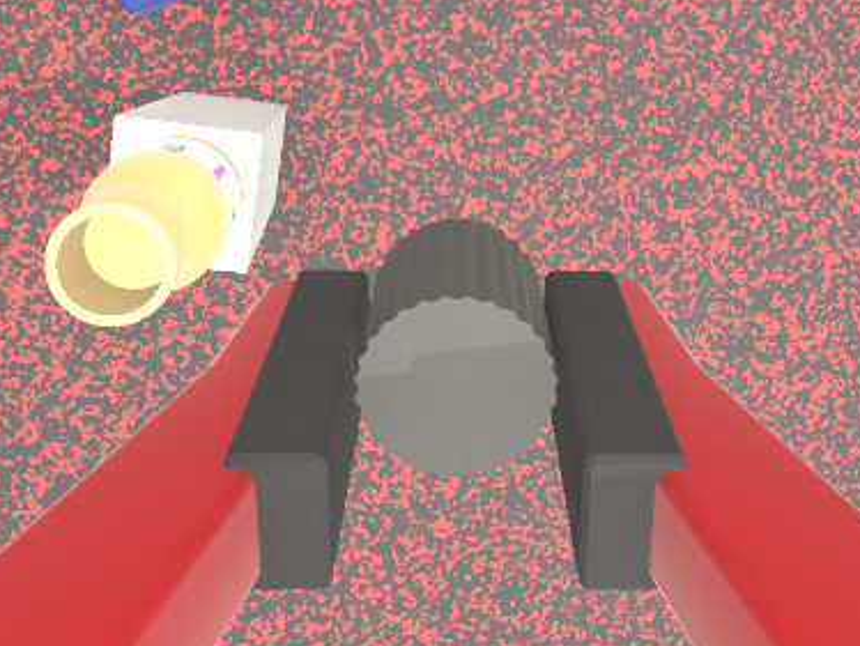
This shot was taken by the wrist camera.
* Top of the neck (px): [110, 265]
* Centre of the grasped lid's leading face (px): [457, 296]
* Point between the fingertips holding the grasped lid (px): [456, 319]
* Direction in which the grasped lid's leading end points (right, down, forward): [-0.01, -0.29, 0.96]
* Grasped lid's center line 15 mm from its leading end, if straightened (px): [474, 335]
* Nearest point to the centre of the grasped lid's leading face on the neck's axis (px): [104, 271]
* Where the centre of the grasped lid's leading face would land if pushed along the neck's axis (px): [454, 289]
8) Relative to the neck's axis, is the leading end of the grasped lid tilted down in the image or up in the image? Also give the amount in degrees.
9.2° up
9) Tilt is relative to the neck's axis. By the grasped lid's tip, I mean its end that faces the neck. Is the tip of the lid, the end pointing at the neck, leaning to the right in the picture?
Yes
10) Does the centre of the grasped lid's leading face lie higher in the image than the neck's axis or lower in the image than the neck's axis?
Lower
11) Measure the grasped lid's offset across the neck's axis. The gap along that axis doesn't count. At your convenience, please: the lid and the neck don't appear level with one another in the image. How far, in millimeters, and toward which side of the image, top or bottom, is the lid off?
Toward the bottom, 4.1 mm
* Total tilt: 11.5°
